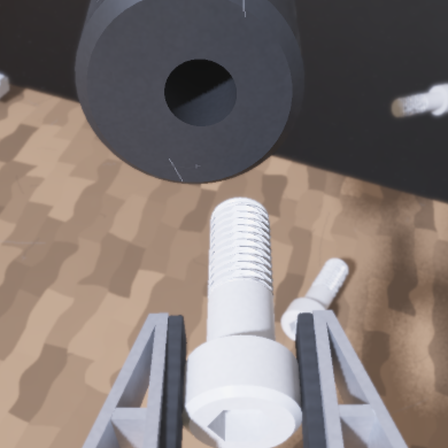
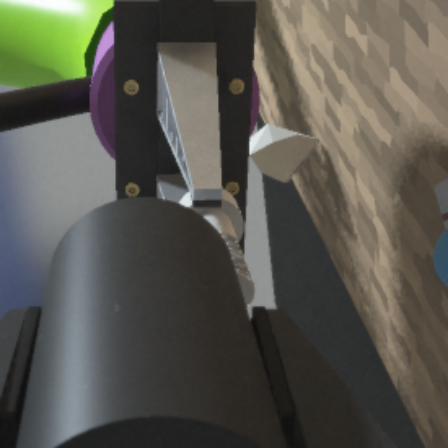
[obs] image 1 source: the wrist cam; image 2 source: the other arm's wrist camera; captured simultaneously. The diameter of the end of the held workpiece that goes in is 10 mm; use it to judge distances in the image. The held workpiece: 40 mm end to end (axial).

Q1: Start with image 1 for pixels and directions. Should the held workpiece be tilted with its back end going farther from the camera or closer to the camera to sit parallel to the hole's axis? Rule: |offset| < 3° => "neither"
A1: neither
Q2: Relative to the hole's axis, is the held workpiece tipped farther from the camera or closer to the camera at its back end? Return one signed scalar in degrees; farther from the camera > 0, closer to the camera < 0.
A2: -1
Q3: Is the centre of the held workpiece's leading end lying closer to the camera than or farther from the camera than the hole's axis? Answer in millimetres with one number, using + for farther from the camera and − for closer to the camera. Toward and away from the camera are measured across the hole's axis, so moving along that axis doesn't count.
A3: 18.5
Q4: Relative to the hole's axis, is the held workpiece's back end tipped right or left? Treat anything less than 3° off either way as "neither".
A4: neither
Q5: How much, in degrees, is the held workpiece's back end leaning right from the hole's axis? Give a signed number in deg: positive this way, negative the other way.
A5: 0
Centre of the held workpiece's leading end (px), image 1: [240, 220]
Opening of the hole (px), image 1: [200, 94]
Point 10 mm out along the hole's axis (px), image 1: [198, 134]
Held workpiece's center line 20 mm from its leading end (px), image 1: [240, 310]
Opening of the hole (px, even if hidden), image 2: [137, 286]
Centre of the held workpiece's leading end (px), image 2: [231, 293]
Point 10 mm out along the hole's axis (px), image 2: [136, 261]
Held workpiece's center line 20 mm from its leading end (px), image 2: [217, 248]
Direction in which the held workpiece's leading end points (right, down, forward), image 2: [0.05, 0.37, -0.93]
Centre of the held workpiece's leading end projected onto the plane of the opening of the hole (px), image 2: [235, 310]
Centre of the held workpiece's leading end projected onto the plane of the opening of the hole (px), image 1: [239, 193]
